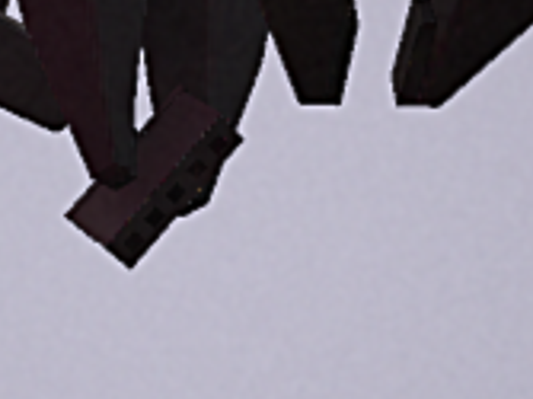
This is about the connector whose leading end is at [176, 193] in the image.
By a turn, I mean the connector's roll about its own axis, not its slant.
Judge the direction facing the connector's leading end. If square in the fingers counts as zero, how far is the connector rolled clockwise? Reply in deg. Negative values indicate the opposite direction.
+16.2

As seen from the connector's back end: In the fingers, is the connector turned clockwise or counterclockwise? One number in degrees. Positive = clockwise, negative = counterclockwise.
-16.2

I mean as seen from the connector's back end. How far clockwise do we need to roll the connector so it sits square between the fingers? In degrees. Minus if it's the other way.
+16.2

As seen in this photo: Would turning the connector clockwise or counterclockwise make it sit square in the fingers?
Counterclockwise
